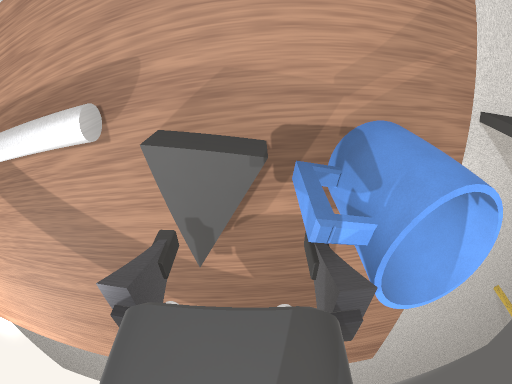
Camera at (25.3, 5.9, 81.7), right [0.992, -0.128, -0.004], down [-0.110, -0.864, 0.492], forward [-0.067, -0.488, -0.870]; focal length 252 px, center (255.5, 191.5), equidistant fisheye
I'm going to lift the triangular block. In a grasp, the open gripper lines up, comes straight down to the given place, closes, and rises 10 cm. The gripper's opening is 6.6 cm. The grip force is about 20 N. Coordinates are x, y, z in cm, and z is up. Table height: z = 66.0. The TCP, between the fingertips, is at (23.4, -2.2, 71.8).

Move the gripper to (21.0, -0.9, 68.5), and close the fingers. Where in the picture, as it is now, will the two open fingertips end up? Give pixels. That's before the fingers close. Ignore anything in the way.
(151, 192) and (255, 190)

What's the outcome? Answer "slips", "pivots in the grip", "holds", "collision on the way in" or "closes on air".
holds

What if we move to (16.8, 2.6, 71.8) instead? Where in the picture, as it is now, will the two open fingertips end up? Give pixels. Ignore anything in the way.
(53, 174) and (152, 169)

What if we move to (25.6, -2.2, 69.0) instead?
(223, 206) and (332, 204)
